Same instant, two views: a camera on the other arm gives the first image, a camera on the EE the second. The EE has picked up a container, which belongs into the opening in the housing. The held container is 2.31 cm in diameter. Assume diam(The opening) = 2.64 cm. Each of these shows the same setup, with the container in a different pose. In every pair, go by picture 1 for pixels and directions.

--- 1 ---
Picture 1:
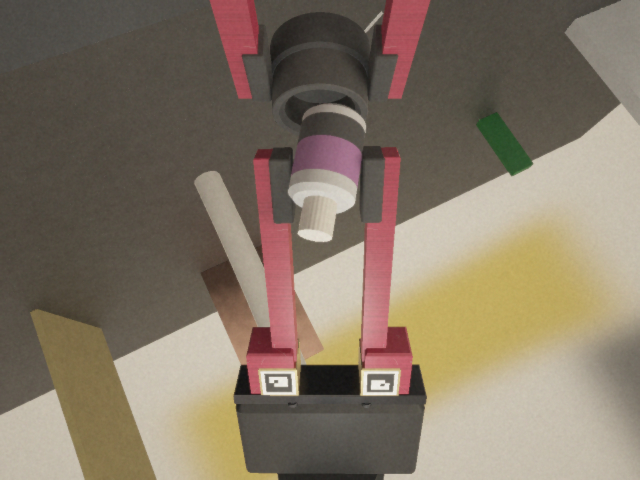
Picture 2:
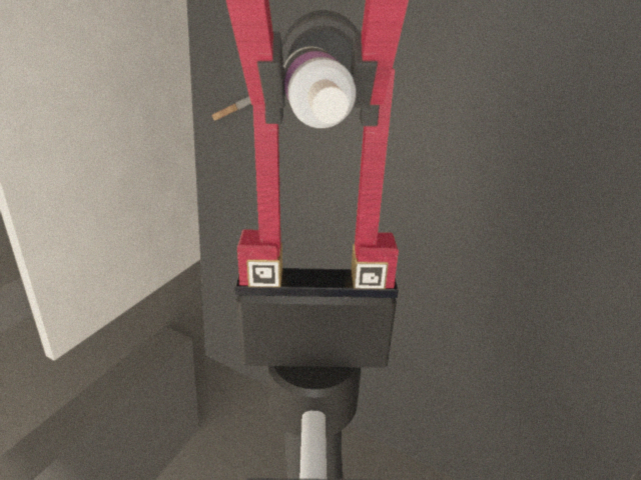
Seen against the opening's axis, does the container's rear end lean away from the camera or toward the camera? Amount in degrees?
toward, 2°

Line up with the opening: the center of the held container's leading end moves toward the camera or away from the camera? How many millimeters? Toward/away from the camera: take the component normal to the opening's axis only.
away, 3 mm

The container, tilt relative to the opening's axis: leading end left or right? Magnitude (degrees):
right, 9°

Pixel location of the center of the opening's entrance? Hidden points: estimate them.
(319, 114)

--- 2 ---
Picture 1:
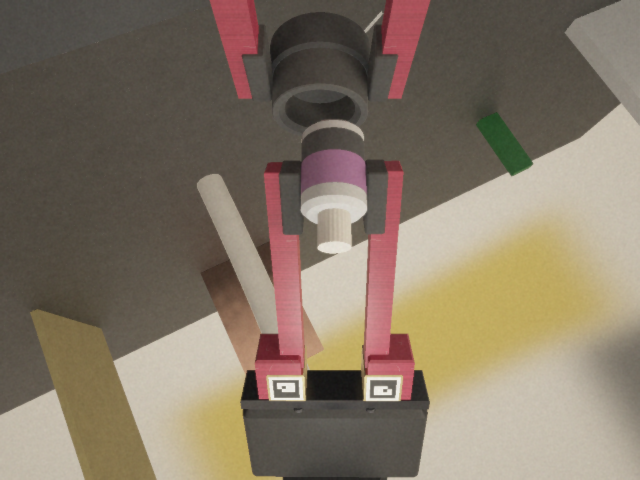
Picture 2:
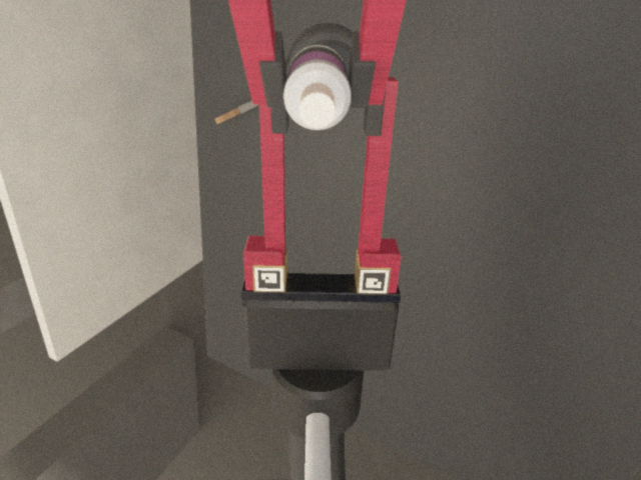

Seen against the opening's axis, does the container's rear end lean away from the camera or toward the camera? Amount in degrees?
toward, 4°

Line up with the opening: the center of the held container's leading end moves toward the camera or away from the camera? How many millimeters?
toward, 3 mm

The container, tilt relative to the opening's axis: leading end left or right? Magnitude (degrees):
0°

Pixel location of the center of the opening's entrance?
(319, 114)
